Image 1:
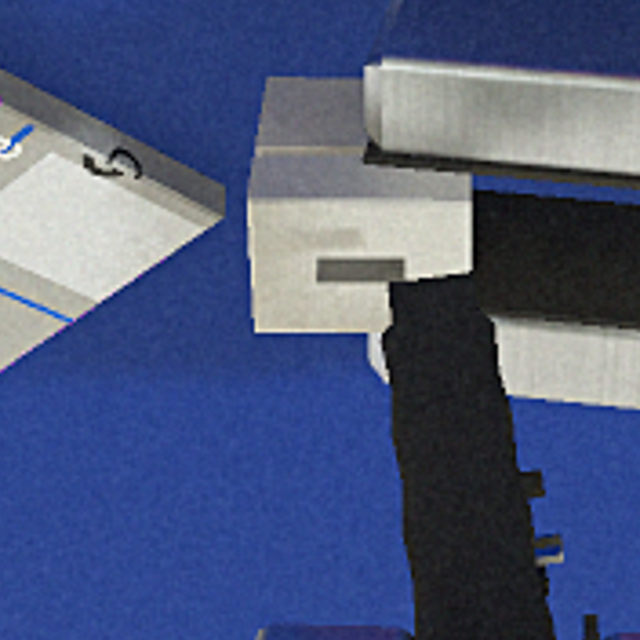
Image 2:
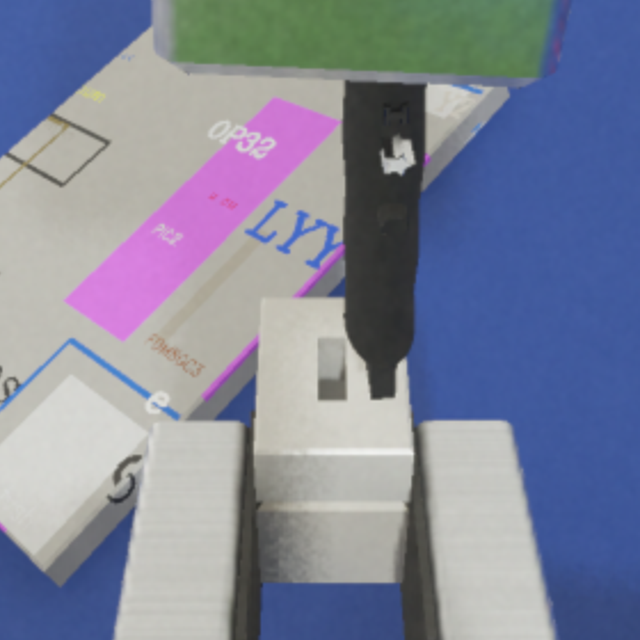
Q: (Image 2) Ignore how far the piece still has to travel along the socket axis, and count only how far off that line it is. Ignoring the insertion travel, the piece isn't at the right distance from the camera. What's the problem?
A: It's too close to the camera.

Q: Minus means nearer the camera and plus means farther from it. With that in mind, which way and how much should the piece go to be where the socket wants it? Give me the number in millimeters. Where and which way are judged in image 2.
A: +6.3 mm

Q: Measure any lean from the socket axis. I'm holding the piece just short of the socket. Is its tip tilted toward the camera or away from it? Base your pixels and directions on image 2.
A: Away from the camera.

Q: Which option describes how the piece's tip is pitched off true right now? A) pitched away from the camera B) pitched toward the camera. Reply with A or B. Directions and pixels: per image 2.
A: A

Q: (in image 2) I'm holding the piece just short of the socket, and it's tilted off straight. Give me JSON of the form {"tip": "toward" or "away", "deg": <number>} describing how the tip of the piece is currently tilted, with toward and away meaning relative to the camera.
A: {"tip": "away", "deg": 5.9}

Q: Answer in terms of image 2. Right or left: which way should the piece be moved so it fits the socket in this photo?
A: left

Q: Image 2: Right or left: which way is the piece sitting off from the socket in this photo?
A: right

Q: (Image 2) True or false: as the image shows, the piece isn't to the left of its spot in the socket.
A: True

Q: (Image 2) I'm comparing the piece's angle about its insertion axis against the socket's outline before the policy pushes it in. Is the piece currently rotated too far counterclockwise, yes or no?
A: Yes.
